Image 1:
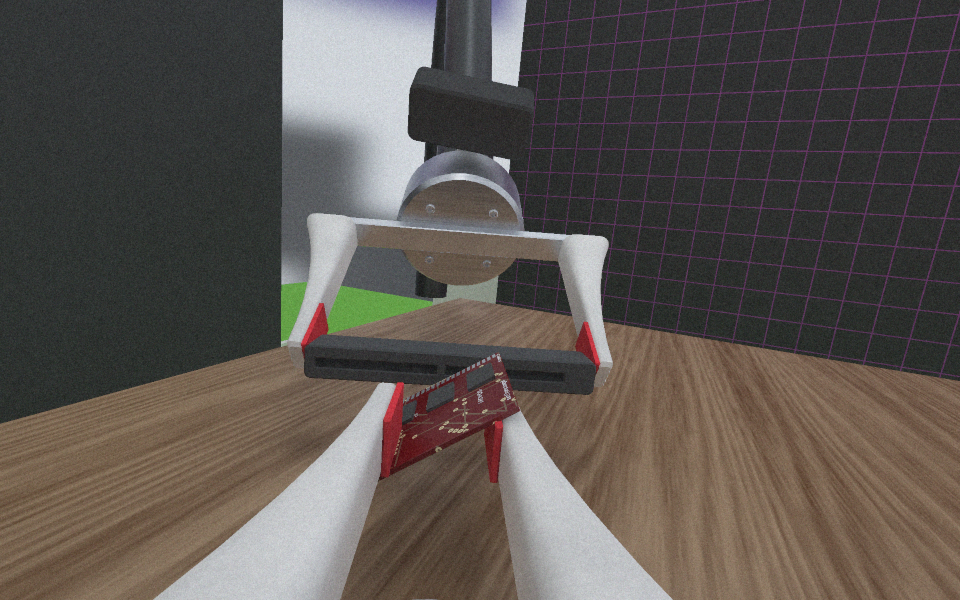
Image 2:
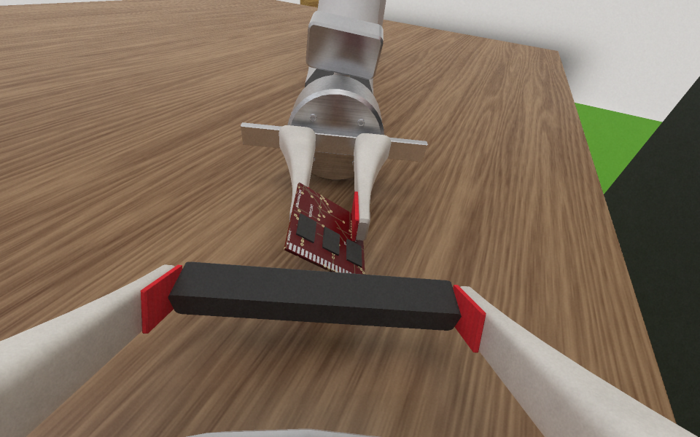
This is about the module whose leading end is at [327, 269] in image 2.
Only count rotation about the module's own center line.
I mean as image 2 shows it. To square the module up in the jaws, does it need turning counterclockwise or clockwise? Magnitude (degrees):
counterclockwise, 32 degrees
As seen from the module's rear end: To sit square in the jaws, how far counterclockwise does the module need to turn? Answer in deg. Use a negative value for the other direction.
-32
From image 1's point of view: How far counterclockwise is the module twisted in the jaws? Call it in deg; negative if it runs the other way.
32
